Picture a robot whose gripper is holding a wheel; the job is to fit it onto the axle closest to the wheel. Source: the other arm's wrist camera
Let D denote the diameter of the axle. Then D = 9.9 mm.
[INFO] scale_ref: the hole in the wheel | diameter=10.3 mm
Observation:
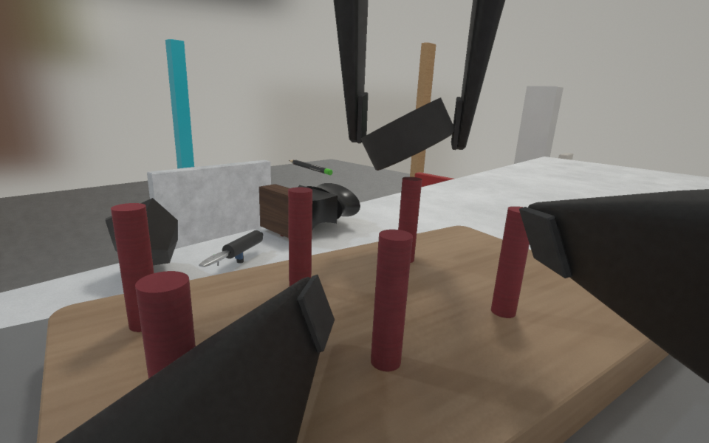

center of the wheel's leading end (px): [415, 151]
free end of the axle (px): [412, 178]
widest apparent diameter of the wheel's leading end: 89 px
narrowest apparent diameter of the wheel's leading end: 6 px
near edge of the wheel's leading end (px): [413, 155]
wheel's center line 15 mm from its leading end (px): [402, 124]
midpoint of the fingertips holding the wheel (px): [407, 143]
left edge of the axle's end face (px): [402, 177]
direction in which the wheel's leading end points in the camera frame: [0.45, 0.88, 0.16]
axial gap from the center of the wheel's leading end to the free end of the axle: 12.2 mm
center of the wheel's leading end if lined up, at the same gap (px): [414, 154]
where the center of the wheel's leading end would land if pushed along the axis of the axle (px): [412, 174]
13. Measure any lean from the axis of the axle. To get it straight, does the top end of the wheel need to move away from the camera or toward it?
Toward
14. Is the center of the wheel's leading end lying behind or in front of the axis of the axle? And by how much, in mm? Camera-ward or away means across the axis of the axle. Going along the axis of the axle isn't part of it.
Unclear from this view: probably between 6.0 mm behind and 17.0 mm behind. A closer look or another angle would help.
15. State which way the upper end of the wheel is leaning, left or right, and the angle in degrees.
Left, 30 degrees
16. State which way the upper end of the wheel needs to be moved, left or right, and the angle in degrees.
Right, 30 degrees
